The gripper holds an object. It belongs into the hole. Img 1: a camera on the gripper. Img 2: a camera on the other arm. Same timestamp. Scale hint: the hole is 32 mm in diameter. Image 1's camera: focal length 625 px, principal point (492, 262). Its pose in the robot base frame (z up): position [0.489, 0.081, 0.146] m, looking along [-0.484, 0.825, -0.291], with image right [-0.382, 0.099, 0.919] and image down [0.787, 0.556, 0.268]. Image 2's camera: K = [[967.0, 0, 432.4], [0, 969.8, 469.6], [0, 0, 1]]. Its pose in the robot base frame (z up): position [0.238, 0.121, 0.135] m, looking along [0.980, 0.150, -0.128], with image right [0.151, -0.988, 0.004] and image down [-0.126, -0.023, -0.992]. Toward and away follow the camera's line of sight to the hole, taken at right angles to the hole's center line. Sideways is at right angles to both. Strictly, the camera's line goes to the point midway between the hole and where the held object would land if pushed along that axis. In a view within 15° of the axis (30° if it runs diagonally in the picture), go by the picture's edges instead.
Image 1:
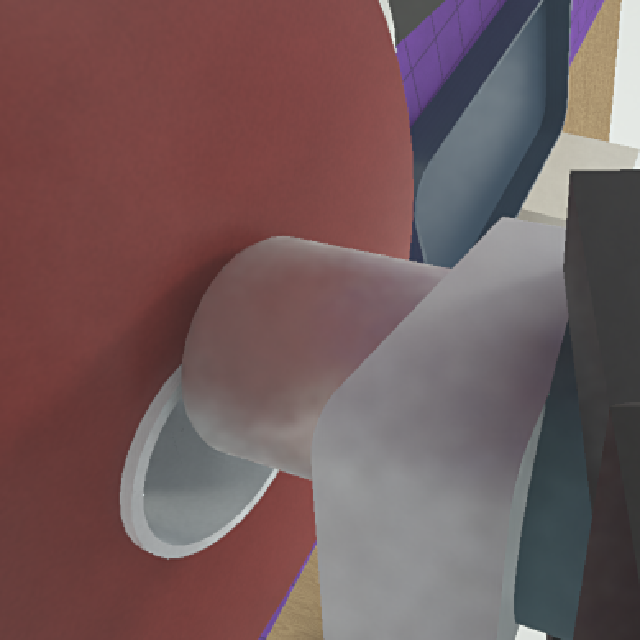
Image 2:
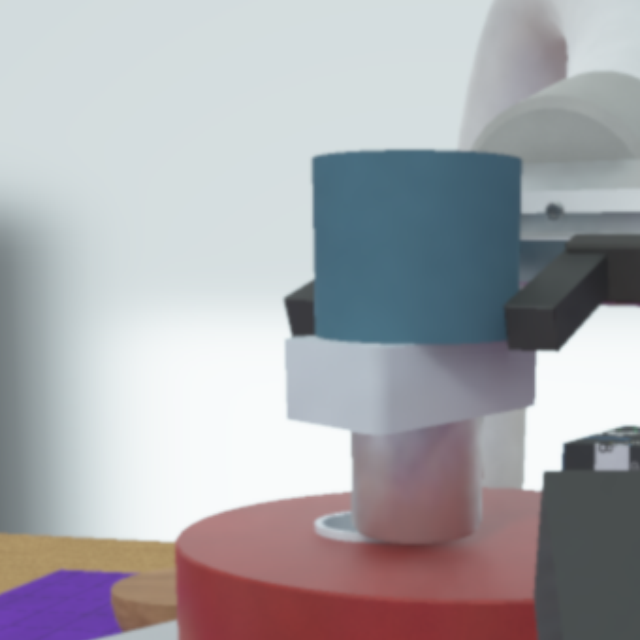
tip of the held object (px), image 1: (259, 340)
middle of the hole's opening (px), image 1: (234, 437)
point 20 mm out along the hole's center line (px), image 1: (346, 486)
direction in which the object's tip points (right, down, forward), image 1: [-0.95, -0.19, 0.26]
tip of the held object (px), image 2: (416, 525)
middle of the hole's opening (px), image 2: (384, 521)
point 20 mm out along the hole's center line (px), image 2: (383, 444)
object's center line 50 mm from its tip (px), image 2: (416, 318)
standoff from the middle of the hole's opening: 1 mm
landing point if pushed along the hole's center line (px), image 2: (416, 531)
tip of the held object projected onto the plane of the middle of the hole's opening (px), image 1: (250, 337)

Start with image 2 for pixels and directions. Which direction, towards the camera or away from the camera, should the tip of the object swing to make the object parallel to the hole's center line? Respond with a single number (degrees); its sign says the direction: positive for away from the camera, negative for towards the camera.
-5

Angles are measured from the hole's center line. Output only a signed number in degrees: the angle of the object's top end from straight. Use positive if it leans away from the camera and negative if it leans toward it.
-5

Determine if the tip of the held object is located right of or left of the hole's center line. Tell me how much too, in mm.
right, 8 mm

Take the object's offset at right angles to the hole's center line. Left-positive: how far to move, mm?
8 mm

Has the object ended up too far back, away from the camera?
No

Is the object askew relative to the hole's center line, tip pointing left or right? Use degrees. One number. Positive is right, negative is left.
0

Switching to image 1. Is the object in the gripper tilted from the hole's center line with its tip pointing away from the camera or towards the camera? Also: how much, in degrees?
0°
